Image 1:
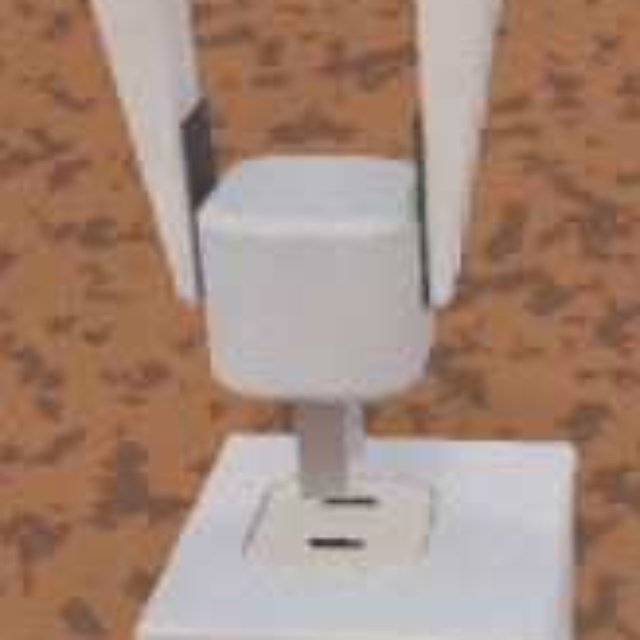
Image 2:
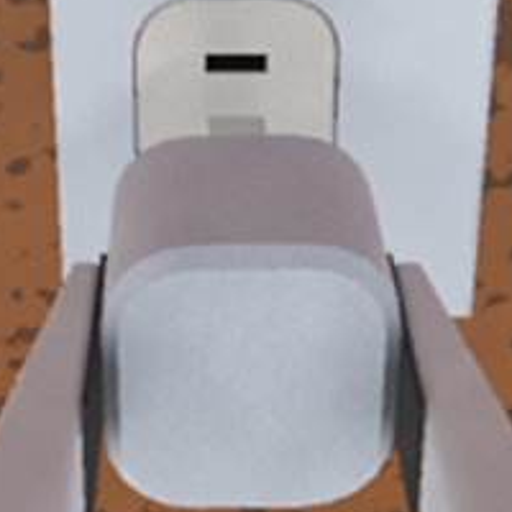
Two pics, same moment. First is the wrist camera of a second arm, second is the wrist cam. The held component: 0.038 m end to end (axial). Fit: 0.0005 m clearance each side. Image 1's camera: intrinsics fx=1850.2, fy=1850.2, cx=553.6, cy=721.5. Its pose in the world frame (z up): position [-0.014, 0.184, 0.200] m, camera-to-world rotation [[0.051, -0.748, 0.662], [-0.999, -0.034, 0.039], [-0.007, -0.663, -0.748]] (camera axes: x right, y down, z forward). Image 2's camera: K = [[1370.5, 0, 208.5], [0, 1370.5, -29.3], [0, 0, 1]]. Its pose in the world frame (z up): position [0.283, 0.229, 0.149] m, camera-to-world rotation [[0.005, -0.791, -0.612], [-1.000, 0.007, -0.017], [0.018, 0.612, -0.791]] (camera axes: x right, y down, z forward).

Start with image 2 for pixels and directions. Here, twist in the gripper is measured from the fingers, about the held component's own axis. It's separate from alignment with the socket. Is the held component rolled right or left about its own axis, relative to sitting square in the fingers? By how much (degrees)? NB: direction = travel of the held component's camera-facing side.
0°
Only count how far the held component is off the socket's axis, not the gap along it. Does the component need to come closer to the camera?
Yes.
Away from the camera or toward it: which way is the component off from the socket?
away
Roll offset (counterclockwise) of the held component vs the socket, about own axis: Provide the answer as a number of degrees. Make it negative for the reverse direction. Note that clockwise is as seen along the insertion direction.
0
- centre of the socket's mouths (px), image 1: (343, 522)
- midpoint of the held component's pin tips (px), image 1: (333, 477)
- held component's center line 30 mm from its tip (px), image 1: (319, 254)
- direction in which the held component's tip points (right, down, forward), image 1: [-0.01, 0.84, 0.54]
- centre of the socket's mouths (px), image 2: (236, 111)
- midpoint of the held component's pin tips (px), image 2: (235, 170)
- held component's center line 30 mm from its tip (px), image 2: (247, 333)
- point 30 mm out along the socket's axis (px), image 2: (247, 254)
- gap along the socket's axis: 8 mm
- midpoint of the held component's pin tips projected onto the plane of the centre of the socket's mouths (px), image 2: (232, 135)
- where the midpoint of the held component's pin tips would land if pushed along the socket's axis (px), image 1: (336, 532)
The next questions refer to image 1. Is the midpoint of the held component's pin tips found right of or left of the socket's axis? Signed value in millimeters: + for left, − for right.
1
